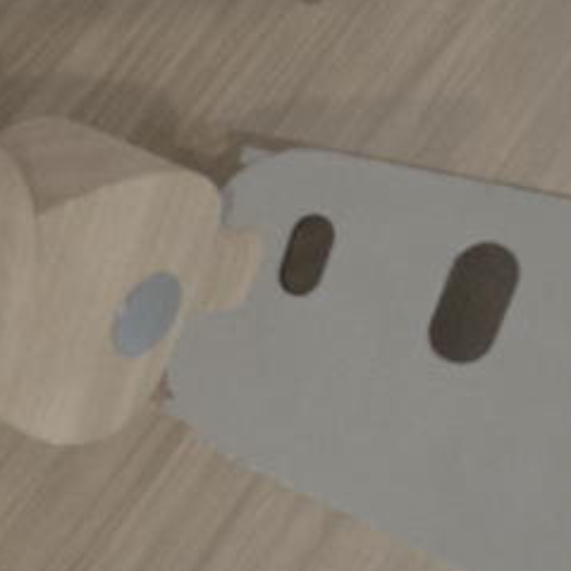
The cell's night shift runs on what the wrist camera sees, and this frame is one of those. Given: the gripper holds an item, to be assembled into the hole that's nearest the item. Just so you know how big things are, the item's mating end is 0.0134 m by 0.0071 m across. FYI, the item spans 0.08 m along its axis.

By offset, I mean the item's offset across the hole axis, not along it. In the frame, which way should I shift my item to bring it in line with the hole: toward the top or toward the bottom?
top

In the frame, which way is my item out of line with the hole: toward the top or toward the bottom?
bottom

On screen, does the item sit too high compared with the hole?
No

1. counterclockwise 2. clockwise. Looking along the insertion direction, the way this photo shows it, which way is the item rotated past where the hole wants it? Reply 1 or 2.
2

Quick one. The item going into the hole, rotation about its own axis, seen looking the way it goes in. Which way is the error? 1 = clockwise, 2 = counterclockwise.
1

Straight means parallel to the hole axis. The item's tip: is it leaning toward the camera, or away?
toward

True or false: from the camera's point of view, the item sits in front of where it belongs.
True

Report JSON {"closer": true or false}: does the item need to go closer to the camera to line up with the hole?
{"closer": false}

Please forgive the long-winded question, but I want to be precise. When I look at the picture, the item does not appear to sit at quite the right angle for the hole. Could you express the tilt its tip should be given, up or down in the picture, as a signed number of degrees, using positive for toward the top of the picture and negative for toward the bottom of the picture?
-7°

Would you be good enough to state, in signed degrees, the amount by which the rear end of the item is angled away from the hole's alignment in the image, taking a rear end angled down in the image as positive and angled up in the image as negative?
+7°
